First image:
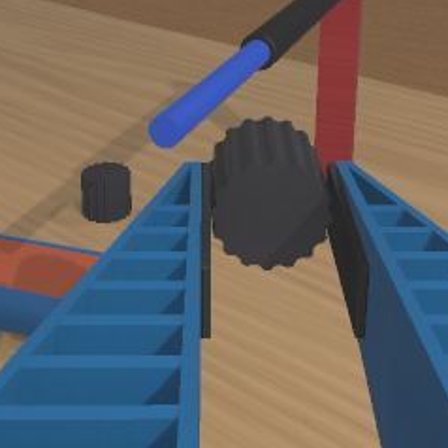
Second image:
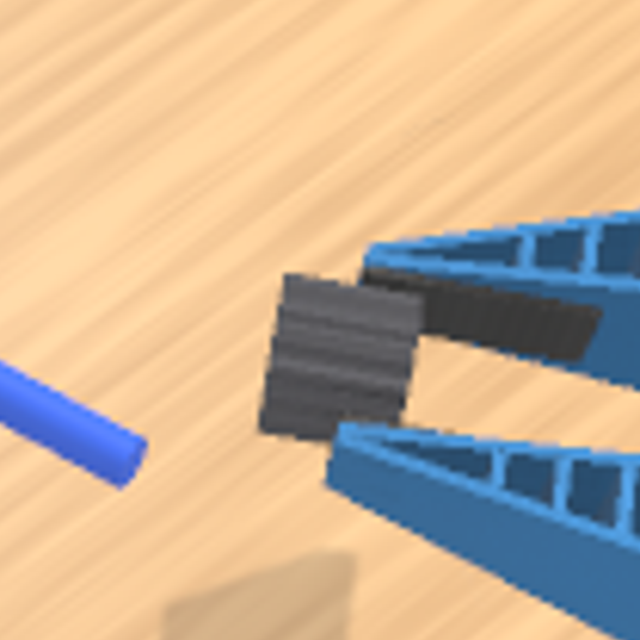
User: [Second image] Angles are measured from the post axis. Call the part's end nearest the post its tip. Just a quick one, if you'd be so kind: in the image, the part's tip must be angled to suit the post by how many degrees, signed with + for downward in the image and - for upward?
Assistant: -17°
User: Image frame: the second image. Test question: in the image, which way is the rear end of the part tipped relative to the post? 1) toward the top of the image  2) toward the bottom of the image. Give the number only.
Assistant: 1
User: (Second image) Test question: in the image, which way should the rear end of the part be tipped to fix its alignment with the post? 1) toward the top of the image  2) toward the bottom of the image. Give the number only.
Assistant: 2
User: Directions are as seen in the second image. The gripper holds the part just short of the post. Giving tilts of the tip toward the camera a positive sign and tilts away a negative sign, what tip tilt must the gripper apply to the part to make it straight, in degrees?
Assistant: -13°
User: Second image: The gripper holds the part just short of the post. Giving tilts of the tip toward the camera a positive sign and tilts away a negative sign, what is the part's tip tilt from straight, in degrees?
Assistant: +13°
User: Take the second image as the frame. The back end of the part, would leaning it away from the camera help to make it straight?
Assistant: No
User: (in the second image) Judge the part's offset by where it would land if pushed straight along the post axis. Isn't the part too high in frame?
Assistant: Yes
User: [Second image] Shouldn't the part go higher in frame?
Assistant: No
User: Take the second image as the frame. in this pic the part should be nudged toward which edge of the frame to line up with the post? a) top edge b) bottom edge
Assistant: b
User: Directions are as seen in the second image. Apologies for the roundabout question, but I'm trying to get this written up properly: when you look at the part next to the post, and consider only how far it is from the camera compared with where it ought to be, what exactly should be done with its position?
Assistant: Move it closer to the camera
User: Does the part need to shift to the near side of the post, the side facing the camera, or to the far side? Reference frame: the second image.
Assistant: near
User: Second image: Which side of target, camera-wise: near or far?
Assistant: Far.
